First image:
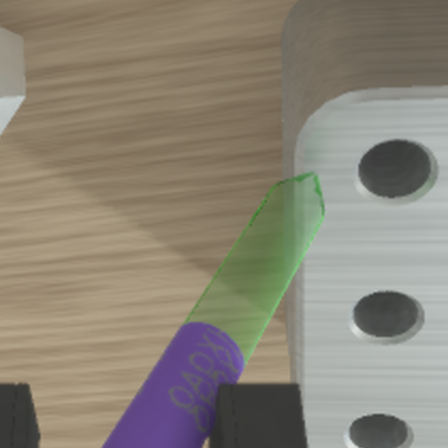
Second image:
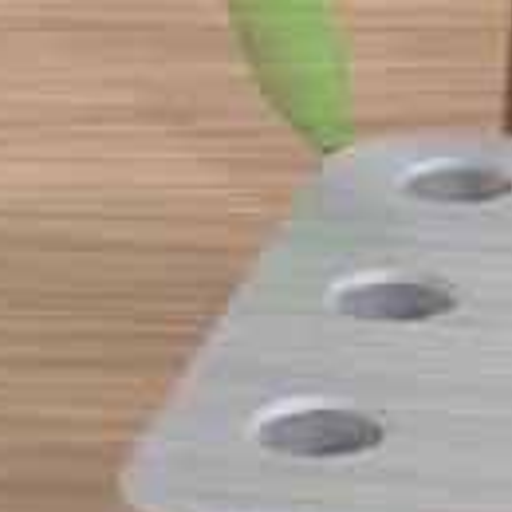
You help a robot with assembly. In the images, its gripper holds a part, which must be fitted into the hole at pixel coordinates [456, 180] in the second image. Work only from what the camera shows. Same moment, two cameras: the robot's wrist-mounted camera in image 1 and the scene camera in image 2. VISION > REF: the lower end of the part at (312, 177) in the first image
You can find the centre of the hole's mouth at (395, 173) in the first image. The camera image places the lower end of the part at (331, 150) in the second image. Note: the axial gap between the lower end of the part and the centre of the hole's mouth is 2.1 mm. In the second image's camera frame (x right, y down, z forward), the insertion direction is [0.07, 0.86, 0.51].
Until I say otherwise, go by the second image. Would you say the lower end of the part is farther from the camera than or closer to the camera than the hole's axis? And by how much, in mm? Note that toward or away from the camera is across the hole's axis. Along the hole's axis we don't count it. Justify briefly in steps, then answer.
The second image: tip at (331, 150), hole at (456, 180)
The first image: tip at (312, 177), hole at (395, 173)
Let g be the gap along the axis, d the offset away from the second image's camera, and s the offset to the right in the second image
s ≈ -12.6 mm
In the second image it looks 3.1 mm out along the axis: 0.94 g + 0.35 d + 0.01 s = 3.1
In the first image it looks -2.3 mm out along the axis: 0.6 g - 0.8 d + 0.06 s = -2.3
Solving: g = 2.1 mm, d = 3.5 mm
=> 3.5 mm farther

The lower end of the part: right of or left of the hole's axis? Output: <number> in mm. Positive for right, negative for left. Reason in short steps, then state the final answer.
Tip at (331, 150), hole at (456, 180)
Gap along the axis ≈ 2.1 mm
Pushed straight in, it lands at (331, 169)
Its miss has a component of 125.3 px left
Scale that way ≈ 9.99 px/mm
Offset = 125.3 / 9.99 = 12.5 mm
=> -12.5

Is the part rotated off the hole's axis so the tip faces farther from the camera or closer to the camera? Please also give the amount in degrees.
7° closer

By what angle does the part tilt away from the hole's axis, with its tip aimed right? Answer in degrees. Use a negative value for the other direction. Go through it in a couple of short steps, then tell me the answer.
Tip at (331, 150)
10 mm back along its center line: (296, 59)
If it were straight, that would be at (332, 54)
The difference has a component of 36.6 px left
At about 10.02 px/mm, that's 36.6 / 10.02 = 3.7 mm
Its back end leans asin(3.7 / 10) = 22° that way, so its tip points right
=> 22
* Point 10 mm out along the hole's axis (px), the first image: (406, 212)
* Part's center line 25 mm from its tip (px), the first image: (254, 274)
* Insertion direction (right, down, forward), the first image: [0.11, -0.49, 0.87]
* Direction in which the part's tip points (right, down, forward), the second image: [0.41, 0.86, 0.32]
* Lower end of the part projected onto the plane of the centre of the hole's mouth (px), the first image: (311, 169)
